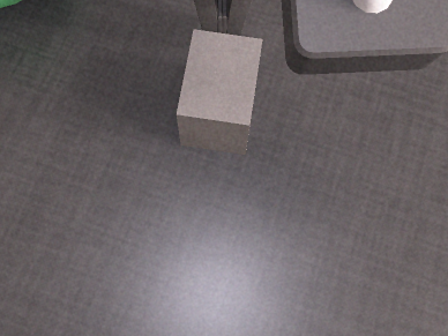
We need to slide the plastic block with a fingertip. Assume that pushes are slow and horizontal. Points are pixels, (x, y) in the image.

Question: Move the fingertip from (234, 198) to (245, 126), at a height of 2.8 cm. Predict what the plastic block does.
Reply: It slides, and turns counterclockwise by about 15° (seen from above).
